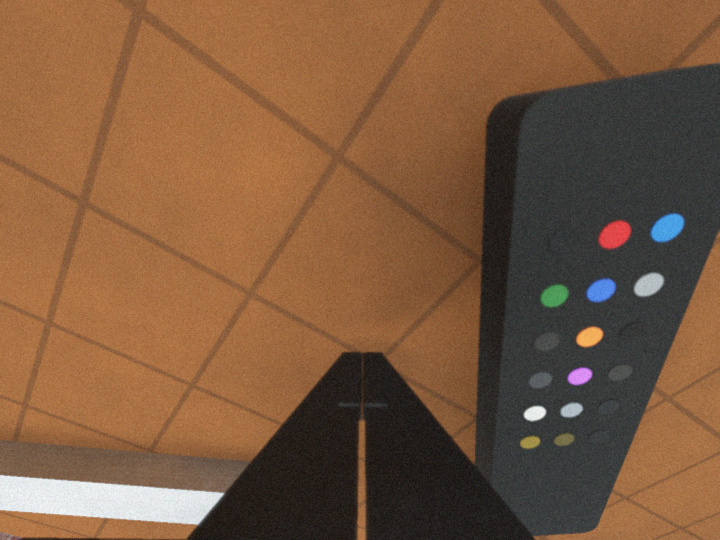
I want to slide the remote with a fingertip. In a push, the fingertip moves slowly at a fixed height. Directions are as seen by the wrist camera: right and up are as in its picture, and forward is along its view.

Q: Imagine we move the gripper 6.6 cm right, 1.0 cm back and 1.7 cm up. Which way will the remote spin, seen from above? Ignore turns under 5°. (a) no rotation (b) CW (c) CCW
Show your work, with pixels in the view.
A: The push goes from (362, 359) to (578, 312).
In the view, it goes mostly right.
The center of mass is at (556, 378). Projected to the push's height, it's at (561, 385).
The push's line passes above the center of mass.
Pushing right, above the center of mass, turns it clockwise.
Answer: b

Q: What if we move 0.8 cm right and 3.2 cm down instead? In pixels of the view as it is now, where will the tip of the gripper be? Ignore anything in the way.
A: (385, 453)

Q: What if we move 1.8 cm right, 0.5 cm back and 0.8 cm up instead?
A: (418, 337)
